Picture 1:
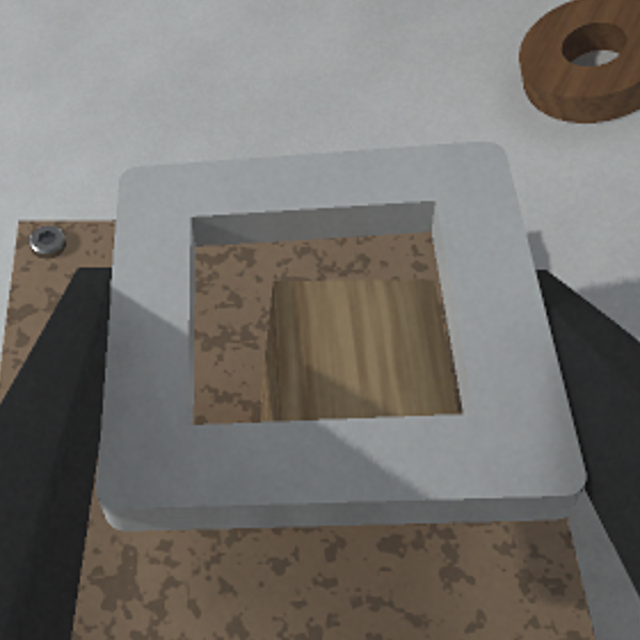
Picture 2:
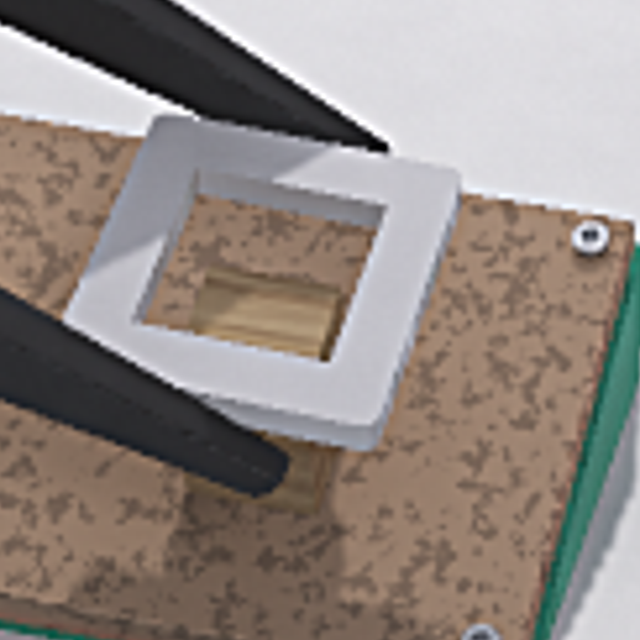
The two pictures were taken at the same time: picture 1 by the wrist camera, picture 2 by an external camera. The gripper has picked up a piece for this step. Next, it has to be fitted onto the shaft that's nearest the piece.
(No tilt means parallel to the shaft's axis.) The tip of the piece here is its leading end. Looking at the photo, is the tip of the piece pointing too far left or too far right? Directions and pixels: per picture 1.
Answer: It's pointing too far right.
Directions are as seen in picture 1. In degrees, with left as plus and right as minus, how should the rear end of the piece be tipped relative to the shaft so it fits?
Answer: -6.2°
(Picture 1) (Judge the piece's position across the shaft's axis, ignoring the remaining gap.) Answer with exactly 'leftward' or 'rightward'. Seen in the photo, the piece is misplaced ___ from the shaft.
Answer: leftward
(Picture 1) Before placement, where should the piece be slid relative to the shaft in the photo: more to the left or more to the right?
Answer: It should be slid more to the right.
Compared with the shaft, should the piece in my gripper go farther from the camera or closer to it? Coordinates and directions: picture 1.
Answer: It should go farther from the camera.
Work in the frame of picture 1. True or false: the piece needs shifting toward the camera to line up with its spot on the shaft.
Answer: False
